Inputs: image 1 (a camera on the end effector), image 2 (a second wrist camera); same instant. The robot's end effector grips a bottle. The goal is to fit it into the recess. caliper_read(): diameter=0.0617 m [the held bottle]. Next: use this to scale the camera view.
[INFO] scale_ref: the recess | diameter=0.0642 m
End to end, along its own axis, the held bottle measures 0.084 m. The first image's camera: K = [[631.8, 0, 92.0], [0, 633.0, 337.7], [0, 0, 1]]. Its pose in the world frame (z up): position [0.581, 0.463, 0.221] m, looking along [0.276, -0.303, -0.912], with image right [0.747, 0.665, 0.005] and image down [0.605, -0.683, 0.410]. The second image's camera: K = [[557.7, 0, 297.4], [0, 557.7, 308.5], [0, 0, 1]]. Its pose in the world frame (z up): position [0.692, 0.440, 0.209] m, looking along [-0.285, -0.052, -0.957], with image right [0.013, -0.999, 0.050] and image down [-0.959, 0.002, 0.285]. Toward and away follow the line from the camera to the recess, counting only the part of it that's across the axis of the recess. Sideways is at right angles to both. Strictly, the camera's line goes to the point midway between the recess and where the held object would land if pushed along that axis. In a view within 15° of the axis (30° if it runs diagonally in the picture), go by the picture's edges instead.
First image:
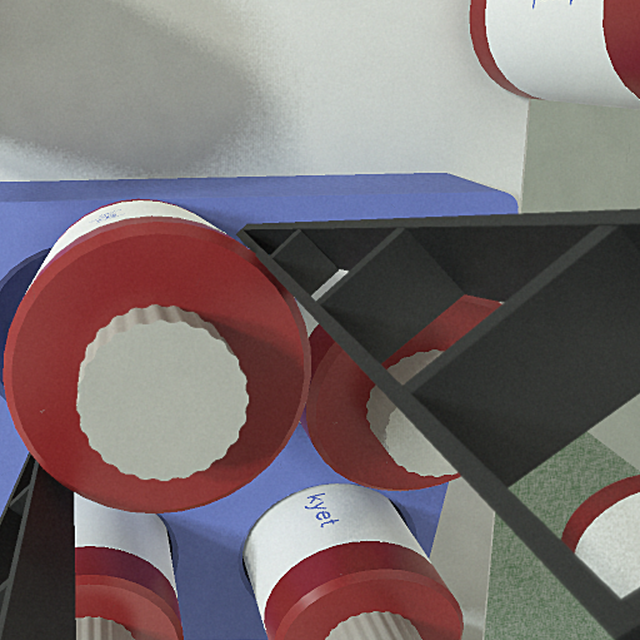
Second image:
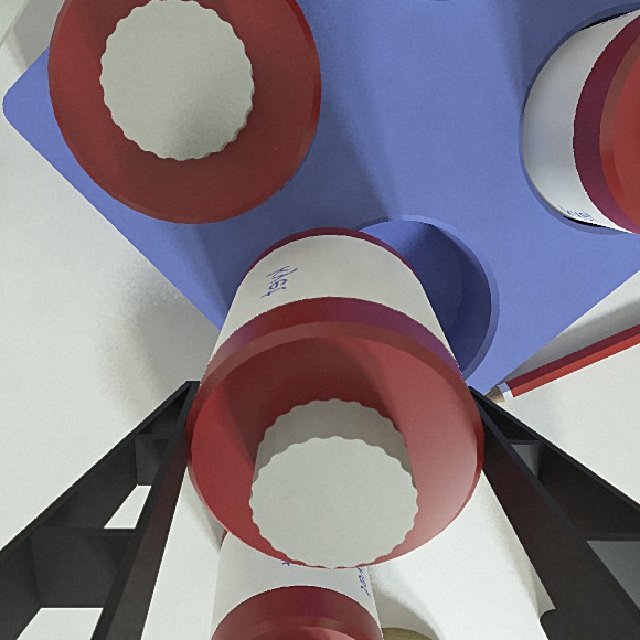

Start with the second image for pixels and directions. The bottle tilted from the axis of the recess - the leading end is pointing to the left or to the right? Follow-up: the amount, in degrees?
8 degrees right
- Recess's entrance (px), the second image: x=399, y=317

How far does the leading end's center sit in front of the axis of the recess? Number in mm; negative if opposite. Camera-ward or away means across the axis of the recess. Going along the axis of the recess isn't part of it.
13

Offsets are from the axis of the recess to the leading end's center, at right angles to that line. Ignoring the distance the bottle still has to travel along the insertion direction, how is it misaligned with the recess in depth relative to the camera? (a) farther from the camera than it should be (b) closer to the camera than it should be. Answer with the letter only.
b
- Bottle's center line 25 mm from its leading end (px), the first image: x=143, y=321
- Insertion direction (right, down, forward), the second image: [-0.05, -0.28, 0.96]
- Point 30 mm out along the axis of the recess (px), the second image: x=422, y=348
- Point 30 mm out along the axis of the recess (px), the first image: x=83, y=389
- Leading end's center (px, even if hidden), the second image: x=329, y=319

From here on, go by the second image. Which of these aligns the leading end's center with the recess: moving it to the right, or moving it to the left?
Right

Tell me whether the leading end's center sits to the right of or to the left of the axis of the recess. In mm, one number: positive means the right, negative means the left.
-20
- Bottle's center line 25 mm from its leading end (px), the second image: x=330, y=355
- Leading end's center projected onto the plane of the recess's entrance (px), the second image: x=327, y=314
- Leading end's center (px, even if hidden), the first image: x=138, y=300
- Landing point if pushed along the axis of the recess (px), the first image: x=137, y=294
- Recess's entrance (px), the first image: x=84, y=344

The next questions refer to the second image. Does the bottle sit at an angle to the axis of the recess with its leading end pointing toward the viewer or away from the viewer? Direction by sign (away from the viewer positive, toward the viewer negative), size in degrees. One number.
-3

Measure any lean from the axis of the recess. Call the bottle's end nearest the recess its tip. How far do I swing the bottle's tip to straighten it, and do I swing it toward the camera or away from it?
3°, away from the camera
